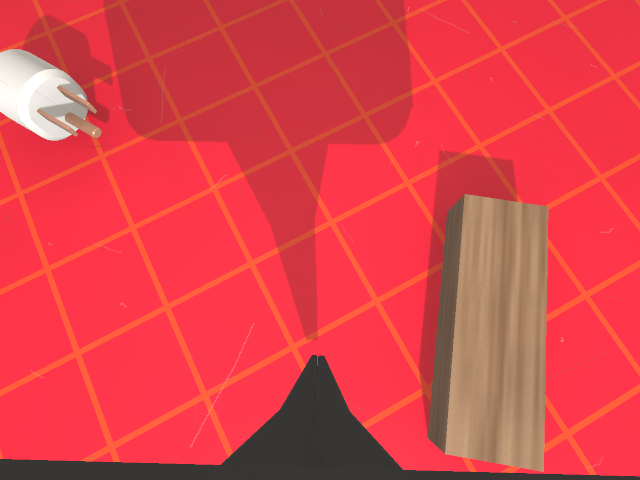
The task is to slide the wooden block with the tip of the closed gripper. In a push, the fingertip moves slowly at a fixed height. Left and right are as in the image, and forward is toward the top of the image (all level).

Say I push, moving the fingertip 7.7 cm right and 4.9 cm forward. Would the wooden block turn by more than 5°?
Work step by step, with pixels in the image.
The push goes from (317, 371) to (510, 241).
In the image, it goes mostly right.
The center of mass is at (488, 322). Projected to the push's height, it's at (492, 321).
The push's line passes above the center of mass.
Pushing right, above the center of mass, turns it clockwise.
Answer: Yes
